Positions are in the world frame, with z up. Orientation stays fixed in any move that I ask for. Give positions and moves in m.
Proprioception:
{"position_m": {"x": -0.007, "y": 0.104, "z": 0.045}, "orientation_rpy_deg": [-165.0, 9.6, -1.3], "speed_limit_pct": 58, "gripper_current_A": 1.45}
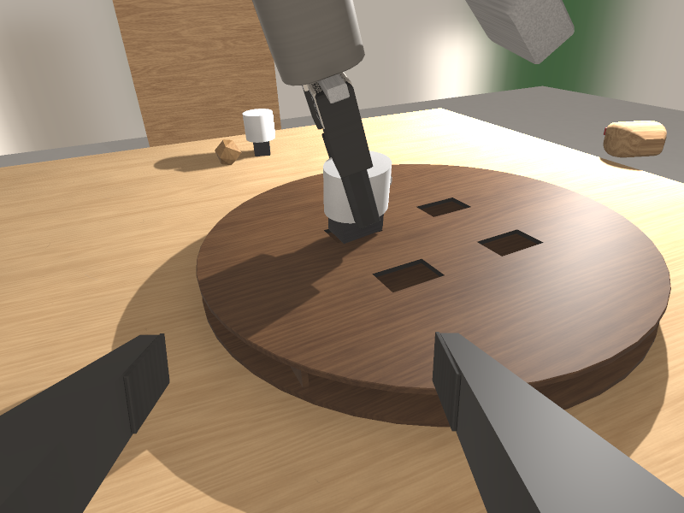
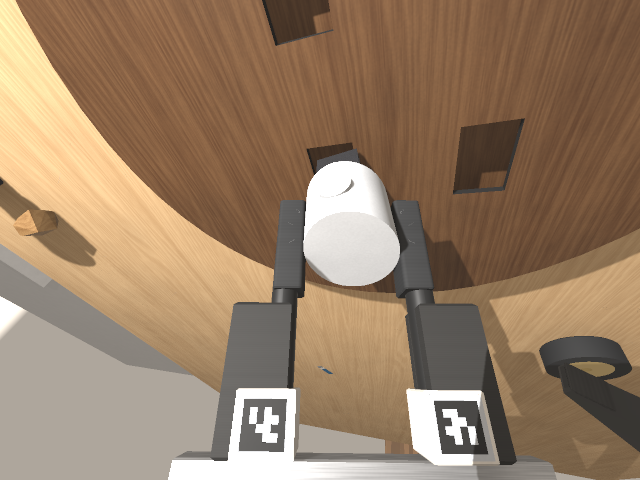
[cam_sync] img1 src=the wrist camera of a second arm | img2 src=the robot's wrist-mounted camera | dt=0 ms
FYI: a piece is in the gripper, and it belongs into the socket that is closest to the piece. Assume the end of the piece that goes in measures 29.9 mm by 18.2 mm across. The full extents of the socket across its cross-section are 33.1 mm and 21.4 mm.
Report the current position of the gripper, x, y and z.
{"x": -0.007, "y": 0.104, "z": 0.045}
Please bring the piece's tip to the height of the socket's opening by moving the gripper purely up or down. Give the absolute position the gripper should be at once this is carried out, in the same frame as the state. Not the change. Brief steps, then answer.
Now at {"x": -0.007, "y": 0.104, "z": 0.045}
Move by {"x": 0.000, "y": 0.000, "z": -0.002}
x: -0.007 + 0.000 = -0.007
y: 0.104 + 0.000 = 0.104
z: 0.045 - 0.002 = 0.043
So: {"x": -0.007, "y": 0.104, "z": 0.043}
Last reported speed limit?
58%
